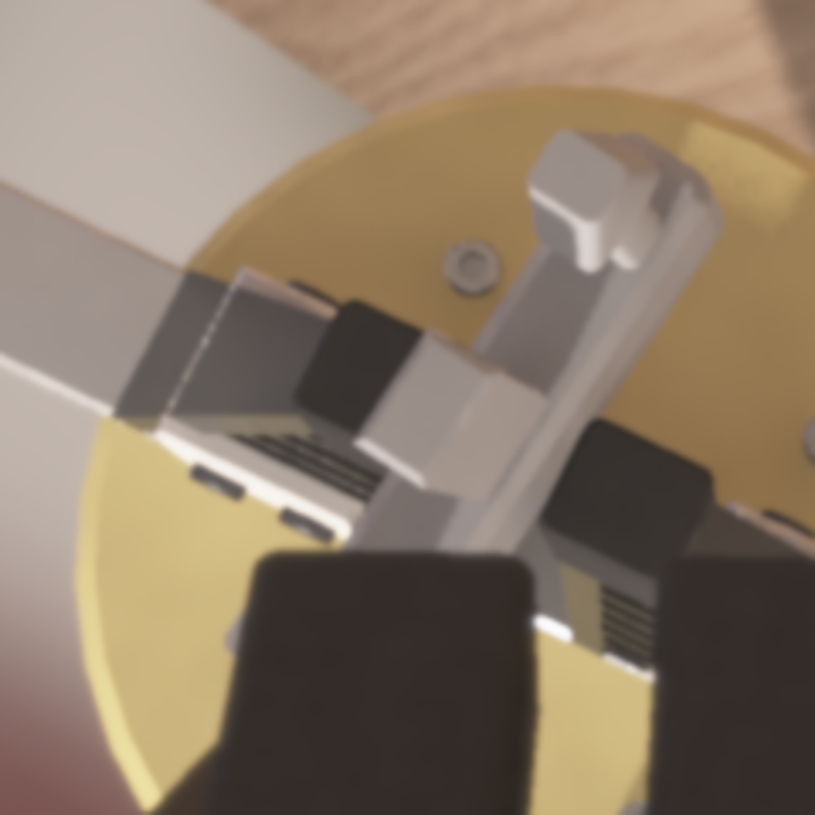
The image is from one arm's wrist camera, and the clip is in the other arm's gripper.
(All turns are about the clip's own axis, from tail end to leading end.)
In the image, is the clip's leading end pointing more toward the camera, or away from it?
Toward
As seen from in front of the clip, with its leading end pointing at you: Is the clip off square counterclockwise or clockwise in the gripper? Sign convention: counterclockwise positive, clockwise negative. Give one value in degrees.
-7
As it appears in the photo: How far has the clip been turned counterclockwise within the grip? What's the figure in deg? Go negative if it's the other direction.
-7
